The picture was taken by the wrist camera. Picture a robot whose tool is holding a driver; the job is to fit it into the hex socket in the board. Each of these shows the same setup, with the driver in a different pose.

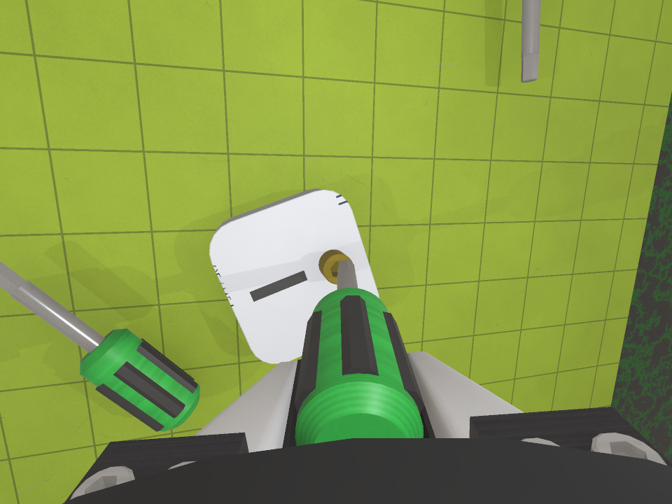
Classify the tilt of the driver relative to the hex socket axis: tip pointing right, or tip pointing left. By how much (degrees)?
Right, 15°
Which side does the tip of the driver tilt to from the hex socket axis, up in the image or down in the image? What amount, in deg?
Up, 5°
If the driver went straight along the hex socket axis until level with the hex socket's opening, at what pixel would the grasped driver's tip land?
(345, 266)
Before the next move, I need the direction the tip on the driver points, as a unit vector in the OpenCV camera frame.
[0.00, -0.29, 0.96]
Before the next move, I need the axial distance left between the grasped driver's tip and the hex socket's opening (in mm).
1 mm

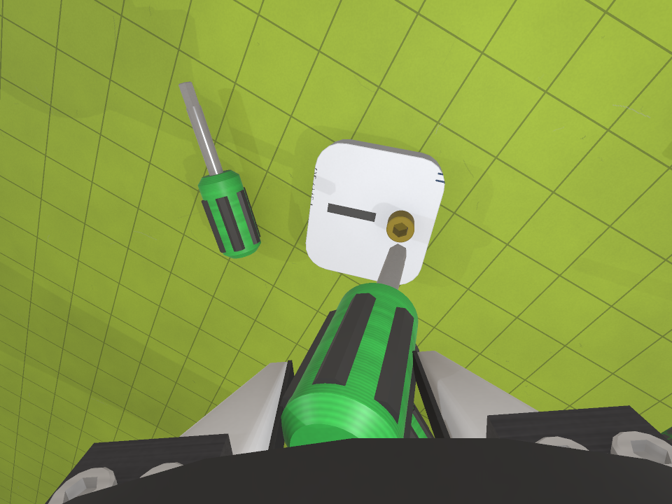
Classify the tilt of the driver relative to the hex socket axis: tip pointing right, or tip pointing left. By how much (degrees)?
Right, 5°
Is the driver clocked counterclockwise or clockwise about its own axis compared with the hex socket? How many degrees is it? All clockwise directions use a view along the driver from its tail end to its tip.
Counterclockwise, 14°
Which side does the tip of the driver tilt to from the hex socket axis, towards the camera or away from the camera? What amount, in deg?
Away, 1°
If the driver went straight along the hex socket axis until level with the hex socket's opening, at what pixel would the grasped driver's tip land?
(400, 227)
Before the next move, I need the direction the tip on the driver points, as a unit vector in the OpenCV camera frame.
[0.28, -0.39, 0.88]
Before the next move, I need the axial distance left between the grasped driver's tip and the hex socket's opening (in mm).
25 mm

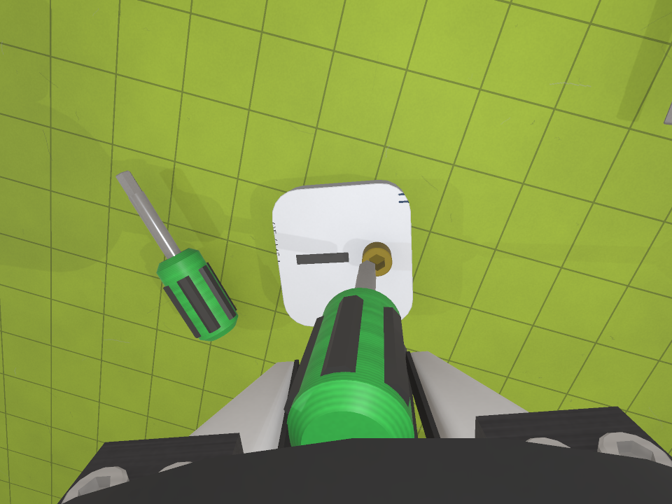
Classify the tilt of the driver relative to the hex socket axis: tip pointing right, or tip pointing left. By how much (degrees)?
Right, 1°
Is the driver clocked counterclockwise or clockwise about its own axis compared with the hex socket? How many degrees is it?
0°
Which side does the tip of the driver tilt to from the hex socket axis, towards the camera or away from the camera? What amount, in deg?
0°
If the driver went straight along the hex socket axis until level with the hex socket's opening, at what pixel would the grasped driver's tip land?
(367, 262)
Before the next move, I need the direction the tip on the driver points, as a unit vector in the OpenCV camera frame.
[0.12, -0.29, 0.95]
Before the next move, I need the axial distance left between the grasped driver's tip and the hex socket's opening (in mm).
7 mm

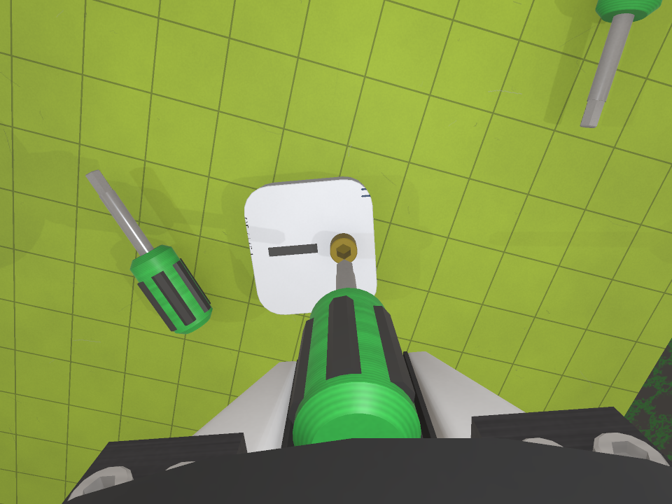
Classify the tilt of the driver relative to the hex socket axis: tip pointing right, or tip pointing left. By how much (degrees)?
0°
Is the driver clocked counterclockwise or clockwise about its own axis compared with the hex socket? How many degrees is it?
0°
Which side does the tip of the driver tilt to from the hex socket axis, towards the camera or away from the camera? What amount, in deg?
0°
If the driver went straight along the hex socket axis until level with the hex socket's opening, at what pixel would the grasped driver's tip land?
(343, 251)
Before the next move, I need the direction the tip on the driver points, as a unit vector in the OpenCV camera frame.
[0.00, -0.29, 0.96]
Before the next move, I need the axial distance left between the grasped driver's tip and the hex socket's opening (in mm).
20 mm

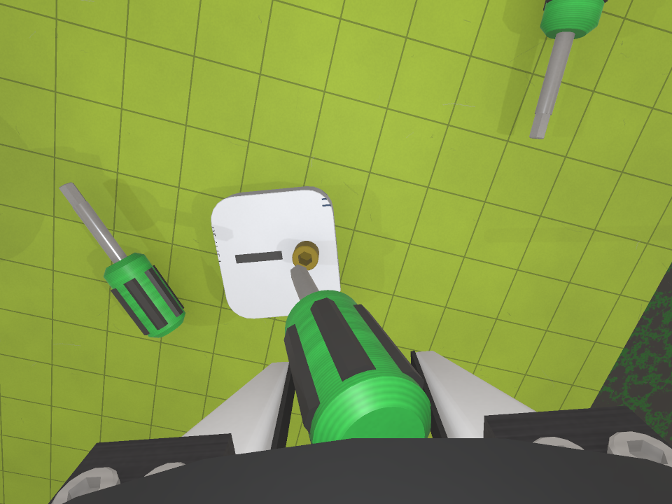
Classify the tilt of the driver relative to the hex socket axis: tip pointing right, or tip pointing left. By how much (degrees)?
Left, 14°
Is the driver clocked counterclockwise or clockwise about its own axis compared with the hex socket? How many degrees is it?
0°
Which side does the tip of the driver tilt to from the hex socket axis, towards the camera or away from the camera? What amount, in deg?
Away, 5°
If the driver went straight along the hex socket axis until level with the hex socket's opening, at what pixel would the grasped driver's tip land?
(304, 250)
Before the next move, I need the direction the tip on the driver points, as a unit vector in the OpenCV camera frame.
[-0.25, -0.27, 0.93]
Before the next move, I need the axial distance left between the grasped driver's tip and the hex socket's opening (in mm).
28 mm

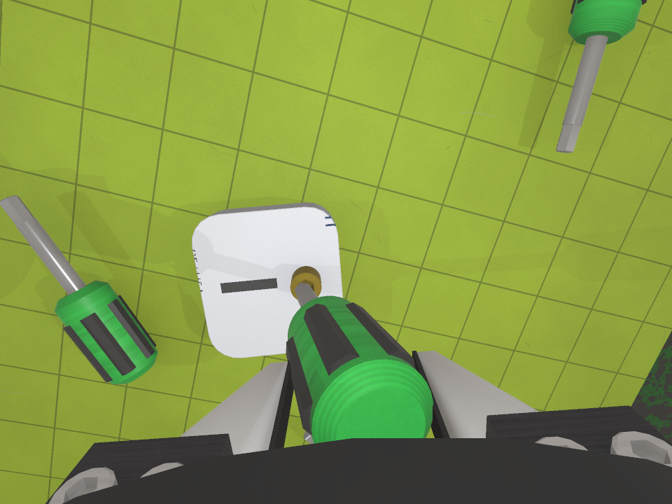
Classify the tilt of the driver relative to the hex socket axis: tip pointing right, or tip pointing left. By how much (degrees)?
Left, 9°
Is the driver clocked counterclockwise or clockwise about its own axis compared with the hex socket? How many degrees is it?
Counterclockwise, 15°
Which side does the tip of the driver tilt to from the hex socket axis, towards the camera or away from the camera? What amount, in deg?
Away, 6°
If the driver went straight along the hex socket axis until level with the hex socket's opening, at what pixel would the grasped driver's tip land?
(302, 288)
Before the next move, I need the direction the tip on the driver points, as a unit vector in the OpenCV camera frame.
[-0.23, -0.15, 0.96]
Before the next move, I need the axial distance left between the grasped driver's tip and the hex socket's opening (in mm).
2 mm

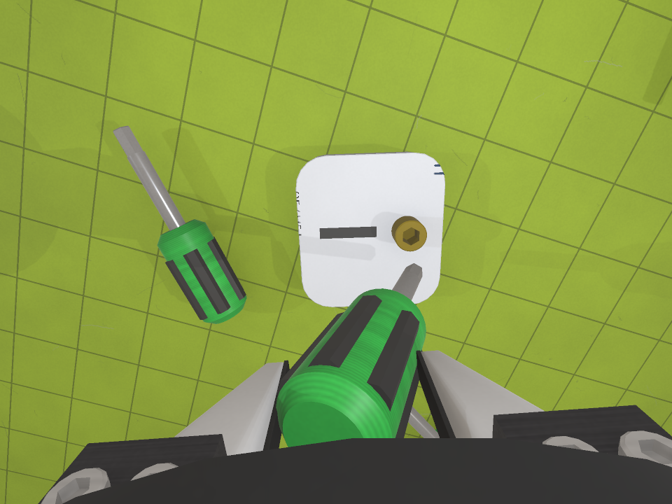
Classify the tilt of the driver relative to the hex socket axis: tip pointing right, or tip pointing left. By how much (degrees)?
Right, 22°
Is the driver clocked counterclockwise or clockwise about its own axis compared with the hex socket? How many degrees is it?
Counterclockwise, 3°
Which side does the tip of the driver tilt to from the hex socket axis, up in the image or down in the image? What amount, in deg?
0°
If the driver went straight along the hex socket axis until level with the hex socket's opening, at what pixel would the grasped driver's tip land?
(411, 266)
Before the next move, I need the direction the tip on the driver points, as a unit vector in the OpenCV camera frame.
[0.37, -0.27, 0.89]
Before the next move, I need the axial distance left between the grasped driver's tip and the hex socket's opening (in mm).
6 mm

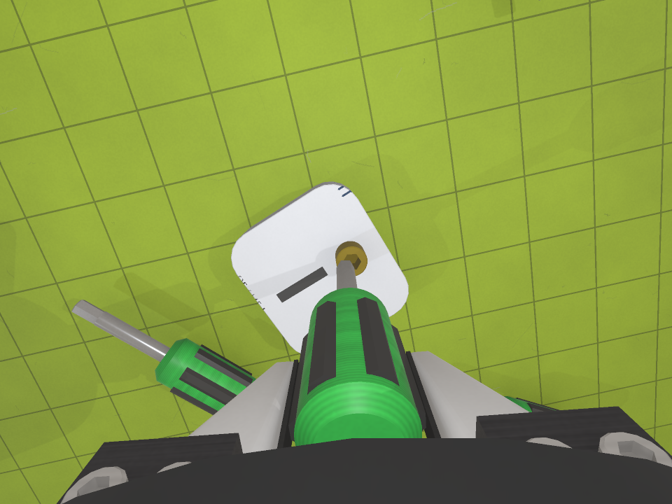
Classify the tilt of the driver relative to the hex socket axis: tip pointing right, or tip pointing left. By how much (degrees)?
Right, 3°
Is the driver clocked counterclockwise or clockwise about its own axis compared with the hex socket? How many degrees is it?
Clockwise, 3°
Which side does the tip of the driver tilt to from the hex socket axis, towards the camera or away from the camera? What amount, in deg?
Towards, 1°
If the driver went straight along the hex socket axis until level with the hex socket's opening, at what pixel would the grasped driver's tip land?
(345, 266)
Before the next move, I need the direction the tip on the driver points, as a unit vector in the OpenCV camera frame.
[0.00, -0.29, 0.96]
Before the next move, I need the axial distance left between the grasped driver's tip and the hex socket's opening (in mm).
0 mm
